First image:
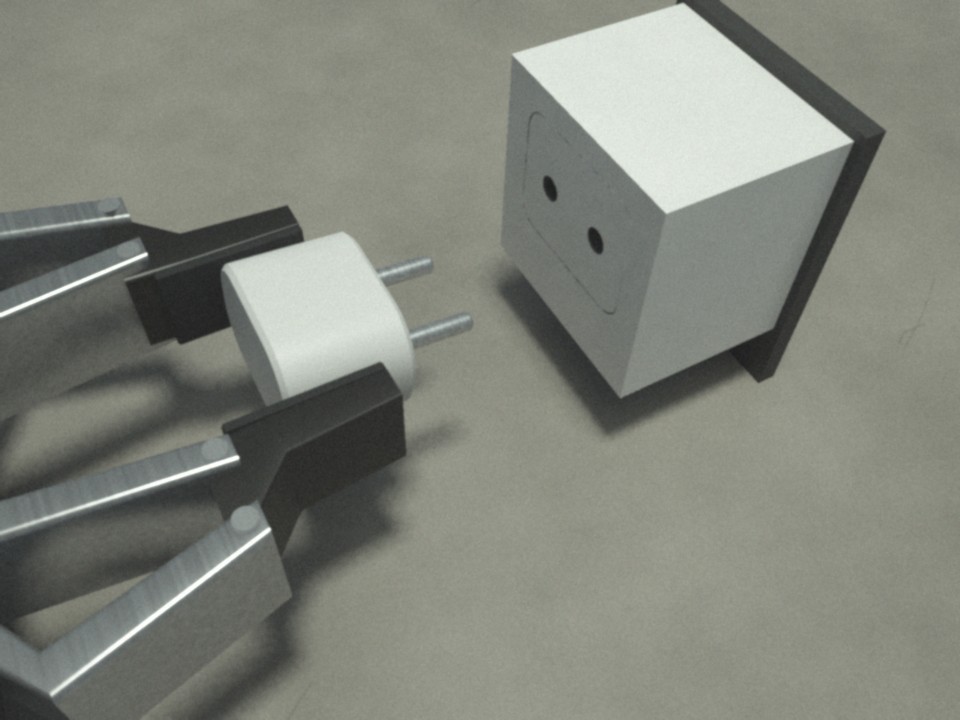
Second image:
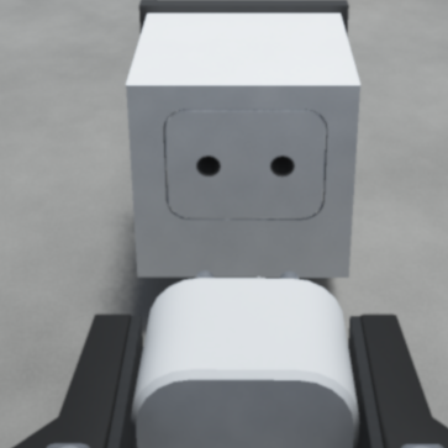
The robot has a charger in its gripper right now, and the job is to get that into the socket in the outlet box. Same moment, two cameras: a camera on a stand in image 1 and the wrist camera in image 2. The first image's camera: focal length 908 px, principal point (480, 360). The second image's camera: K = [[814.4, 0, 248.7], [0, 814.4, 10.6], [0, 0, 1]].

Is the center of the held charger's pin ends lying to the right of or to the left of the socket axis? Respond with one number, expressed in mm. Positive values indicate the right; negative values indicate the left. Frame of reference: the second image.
+0.4

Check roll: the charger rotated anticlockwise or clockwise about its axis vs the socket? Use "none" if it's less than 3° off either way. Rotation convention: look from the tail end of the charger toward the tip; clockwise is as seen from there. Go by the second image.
none

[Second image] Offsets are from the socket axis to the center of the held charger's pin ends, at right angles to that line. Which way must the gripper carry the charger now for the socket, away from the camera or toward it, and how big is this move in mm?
Toward the camera, 9.4 mm.

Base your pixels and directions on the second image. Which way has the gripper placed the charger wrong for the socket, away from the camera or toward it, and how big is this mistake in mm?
Away from the camera, 9.4 mm.

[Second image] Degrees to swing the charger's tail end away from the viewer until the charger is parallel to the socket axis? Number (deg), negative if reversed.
+4

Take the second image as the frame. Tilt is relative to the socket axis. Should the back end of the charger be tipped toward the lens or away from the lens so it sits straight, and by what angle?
Away from the lens, 4°

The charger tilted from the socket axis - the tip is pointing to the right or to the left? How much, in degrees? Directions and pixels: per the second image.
0°

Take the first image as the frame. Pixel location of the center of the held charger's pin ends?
(449, 291)

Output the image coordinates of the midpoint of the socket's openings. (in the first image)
(572, 214)

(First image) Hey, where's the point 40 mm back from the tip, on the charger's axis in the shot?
(275, 346)

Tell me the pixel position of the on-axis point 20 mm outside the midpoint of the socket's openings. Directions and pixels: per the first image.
(494, 243)

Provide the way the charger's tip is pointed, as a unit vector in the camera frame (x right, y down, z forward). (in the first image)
[0.88, -0.31, 0.37]

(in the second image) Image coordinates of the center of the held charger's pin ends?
(247, 277)

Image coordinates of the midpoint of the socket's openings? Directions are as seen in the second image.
(245, 166)

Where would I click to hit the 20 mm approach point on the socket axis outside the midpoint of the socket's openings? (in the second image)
(245, 213)

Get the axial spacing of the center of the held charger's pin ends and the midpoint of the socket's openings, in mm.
31.2 mm

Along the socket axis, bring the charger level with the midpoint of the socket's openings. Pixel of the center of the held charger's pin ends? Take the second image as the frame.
(247, 196)

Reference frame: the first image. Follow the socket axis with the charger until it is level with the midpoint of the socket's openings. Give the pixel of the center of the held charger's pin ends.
(568, 245)
